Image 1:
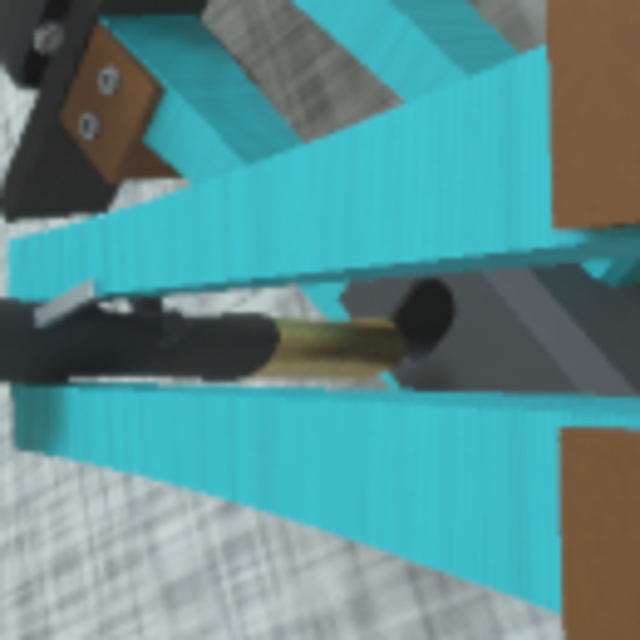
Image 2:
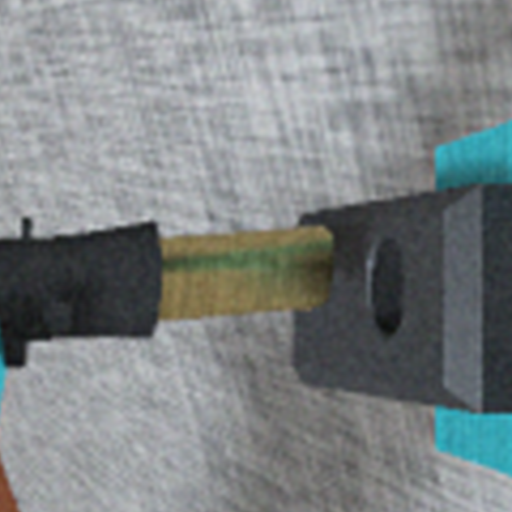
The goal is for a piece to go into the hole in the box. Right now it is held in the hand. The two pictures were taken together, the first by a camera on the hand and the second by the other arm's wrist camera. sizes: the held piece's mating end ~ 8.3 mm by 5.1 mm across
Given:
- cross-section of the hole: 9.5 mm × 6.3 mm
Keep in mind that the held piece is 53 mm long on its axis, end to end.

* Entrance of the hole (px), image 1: [419, 320]
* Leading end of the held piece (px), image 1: [375, 350]
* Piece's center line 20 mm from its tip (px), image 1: [216, 347]
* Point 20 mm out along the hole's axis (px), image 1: [255, 324]
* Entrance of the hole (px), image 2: [385, 287]
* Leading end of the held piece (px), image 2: [322, 266]
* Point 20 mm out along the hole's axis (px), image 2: [193, 286]
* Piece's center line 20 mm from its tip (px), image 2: [124, 282]
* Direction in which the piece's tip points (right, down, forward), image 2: [0.93, -0.08, 0.35]
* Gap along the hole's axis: 6 mm
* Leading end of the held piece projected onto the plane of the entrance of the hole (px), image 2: [373, 267]
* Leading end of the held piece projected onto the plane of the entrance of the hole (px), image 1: [421, 349]

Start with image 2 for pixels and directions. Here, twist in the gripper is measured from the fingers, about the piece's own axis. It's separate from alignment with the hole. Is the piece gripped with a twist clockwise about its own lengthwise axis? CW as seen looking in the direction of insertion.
No

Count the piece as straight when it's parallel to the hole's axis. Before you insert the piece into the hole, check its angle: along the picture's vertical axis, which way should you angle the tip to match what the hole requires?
Down

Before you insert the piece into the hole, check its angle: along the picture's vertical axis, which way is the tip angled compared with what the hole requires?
Up

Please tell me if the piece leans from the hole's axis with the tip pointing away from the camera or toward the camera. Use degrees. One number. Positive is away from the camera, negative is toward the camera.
-1

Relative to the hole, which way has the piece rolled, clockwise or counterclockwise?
Clockwise

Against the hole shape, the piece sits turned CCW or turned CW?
CW

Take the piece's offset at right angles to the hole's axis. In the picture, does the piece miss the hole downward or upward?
It misses upward in the picture.

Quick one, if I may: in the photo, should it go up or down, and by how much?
Down, 2 mm

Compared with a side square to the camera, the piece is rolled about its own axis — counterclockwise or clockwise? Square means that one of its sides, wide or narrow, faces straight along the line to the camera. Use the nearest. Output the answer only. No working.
Clockwise

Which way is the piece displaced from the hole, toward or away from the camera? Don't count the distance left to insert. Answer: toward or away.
away

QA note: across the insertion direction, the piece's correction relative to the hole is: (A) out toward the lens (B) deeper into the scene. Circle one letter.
A
